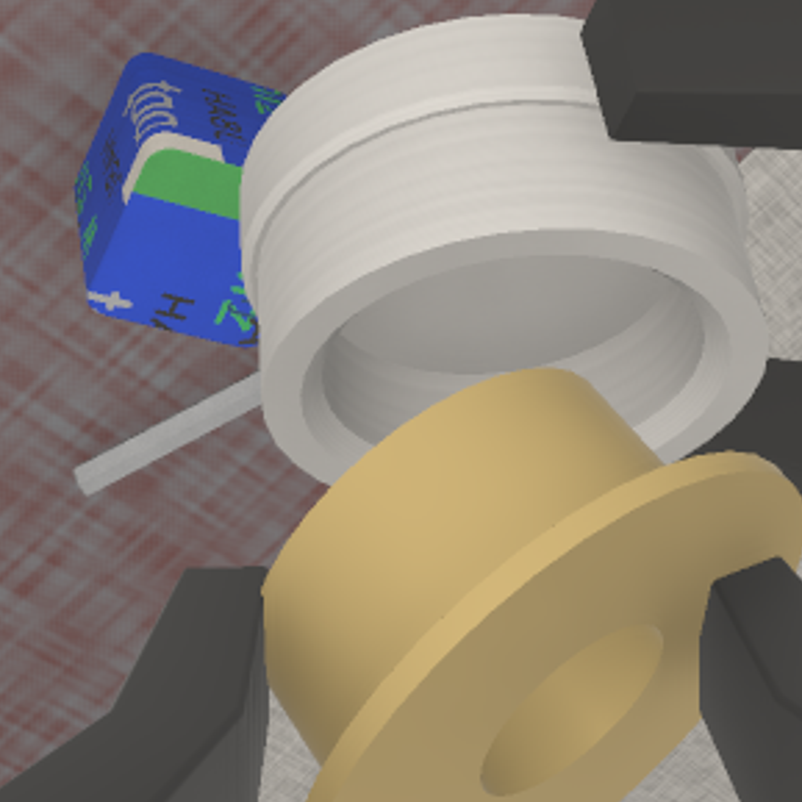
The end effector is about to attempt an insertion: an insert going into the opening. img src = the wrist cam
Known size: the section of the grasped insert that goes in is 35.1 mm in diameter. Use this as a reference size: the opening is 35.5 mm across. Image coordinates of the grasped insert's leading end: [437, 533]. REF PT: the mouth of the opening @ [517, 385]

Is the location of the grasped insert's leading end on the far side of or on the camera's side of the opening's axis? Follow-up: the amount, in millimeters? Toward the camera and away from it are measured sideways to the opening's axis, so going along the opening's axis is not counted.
Camera's side, 5.5 mm
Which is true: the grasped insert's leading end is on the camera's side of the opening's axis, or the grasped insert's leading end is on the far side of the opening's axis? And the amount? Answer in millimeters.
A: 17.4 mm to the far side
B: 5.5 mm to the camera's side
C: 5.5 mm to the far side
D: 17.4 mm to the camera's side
B
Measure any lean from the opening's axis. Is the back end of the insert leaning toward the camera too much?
Yes
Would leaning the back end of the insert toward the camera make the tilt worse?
Yes
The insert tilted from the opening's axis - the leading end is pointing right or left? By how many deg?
Left, 29 deg
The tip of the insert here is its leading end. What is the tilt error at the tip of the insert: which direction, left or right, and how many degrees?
Left, 29°
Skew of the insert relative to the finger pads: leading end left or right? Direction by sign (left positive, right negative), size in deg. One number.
+33
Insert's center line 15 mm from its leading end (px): [548, 676]
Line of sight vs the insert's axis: 64 deg
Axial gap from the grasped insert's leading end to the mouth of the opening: 16.1 mm
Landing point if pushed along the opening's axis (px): [419, 364]
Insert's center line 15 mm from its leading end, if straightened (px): [456, 717]
